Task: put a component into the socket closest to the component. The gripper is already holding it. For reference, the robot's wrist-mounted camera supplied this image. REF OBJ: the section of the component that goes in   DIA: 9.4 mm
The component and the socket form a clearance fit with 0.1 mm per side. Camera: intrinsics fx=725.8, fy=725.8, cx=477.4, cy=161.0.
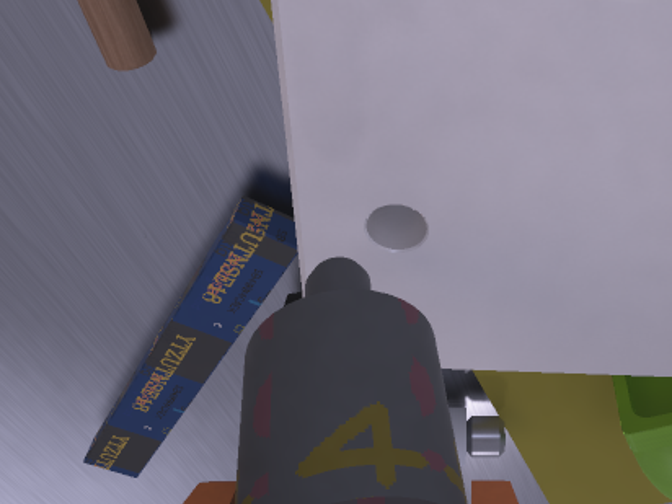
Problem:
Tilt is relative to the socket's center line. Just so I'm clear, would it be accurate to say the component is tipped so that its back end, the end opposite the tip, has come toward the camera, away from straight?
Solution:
Yes
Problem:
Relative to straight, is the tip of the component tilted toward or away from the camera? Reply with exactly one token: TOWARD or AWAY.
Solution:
AWAY
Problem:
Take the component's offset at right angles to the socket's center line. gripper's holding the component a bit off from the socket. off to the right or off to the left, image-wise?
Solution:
to the left
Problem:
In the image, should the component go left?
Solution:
No
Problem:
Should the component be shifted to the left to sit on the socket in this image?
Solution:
No
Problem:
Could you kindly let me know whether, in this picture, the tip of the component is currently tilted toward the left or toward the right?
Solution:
The tip is tilted toward the left.
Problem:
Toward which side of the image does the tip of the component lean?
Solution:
Left
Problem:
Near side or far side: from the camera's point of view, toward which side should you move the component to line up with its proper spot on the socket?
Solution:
Near side
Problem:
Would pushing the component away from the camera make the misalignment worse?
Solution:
Yes
